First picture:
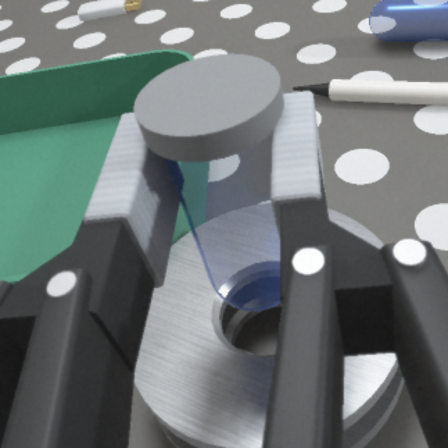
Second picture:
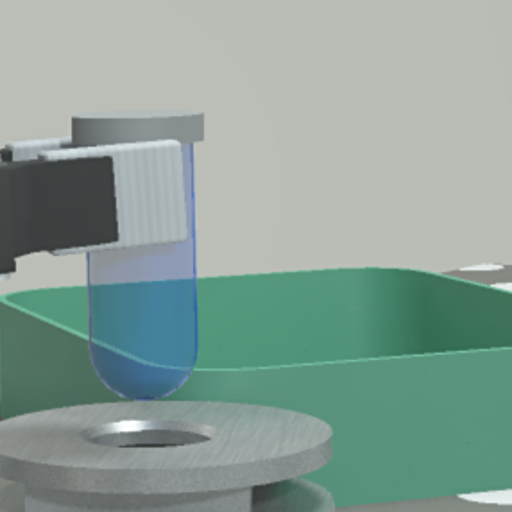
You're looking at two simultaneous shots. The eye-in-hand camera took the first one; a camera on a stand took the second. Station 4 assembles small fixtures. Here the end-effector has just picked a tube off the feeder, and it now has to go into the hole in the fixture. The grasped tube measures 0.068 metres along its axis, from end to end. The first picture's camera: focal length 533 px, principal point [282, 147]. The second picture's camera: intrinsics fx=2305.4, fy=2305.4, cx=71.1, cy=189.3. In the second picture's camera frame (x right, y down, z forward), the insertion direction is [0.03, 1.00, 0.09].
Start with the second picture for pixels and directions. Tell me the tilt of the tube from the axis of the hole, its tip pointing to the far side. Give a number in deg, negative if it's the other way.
0
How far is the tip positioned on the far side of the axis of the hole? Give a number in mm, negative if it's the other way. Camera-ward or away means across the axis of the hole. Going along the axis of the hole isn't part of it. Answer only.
-0.2
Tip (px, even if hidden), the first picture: [262, 290]
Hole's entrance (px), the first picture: [267, 305]
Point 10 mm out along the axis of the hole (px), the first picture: [261, 284]
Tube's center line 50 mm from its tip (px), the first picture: [225, 157]
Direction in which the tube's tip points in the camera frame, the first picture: [0.15, 0.78, 0.61]
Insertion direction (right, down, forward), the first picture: [0.15, 0.78, 0.61]
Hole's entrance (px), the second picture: [149, 433]
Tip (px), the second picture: [144, 398]
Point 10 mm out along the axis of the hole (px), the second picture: [148, 392]
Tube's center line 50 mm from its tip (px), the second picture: [139, 190]
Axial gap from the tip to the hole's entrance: 8.5 mm
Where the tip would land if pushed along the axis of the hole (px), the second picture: [145, 433]
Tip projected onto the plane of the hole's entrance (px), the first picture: [266, 307]
